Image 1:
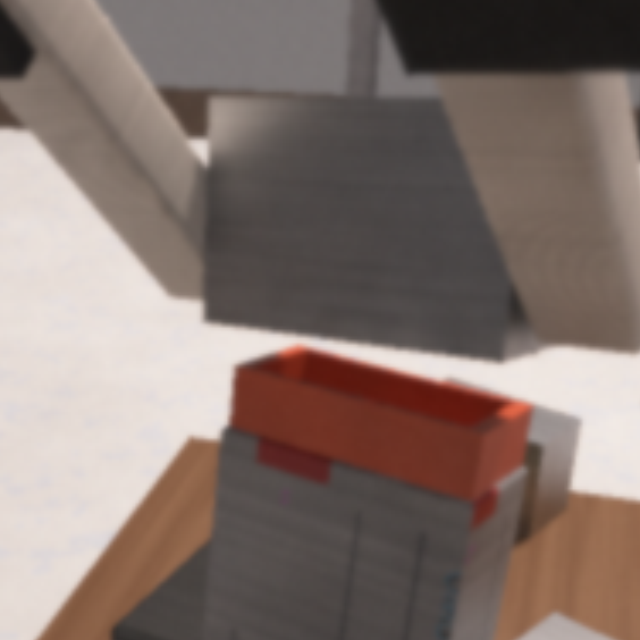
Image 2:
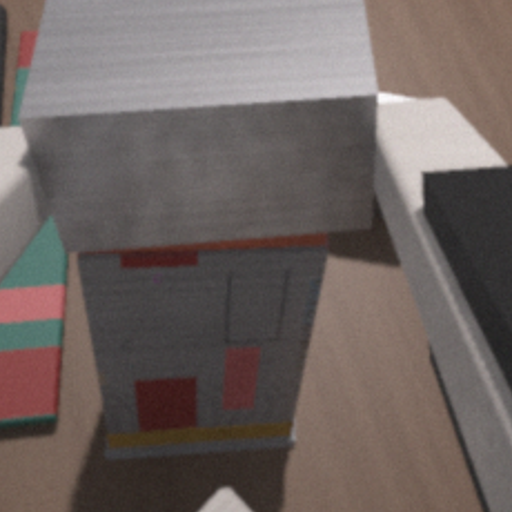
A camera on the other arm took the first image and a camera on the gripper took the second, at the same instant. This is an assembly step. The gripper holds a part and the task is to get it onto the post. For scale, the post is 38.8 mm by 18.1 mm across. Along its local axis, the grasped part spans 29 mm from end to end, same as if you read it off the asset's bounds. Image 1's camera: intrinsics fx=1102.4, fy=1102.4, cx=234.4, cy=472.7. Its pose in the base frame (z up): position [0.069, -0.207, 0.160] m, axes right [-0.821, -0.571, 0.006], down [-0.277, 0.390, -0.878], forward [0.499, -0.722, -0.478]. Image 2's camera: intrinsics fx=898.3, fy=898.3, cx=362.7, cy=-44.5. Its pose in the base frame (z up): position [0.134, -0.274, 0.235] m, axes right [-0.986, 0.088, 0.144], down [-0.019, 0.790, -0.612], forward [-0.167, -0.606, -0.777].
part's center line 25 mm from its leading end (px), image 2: (207, 62)
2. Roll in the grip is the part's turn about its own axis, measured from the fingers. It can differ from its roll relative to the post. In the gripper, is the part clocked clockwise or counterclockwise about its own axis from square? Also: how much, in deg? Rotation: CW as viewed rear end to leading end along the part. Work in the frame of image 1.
0°
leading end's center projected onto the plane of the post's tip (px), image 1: (371, 398)
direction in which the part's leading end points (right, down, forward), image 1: [-0.04, 0.96, 0.26]
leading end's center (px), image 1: (380, 334)
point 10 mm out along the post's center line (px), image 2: (208, 133)
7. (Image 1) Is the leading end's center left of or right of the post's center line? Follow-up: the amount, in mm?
left, 1.1 mm
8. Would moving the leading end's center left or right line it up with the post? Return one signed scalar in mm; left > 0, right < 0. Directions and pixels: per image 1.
-1.1
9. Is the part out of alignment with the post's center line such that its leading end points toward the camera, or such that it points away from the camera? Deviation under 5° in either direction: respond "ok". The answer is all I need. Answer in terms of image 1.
toward
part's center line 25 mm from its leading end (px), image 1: (395, 138)
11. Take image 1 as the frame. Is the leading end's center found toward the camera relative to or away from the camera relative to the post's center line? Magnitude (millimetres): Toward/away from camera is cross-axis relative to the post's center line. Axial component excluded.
toward, 7.5 mm
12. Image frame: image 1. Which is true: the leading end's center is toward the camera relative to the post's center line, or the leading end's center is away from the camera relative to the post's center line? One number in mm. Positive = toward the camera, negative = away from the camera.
7.5
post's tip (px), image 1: (381, 384)
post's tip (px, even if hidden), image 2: (207, 169)
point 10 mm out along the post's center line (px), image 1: (391, 315)
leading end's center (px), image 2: (222, 177)
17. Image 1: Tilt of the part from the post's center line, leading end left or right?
right
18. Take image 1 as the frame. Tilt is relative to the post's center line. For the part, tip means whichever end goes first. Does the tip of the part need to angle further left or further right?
Further left
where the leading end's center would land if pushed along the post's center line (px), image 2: (220, 208)
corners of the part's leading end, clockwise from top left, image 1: (201, 323), (287, 311), (565, 345), (502, 364)
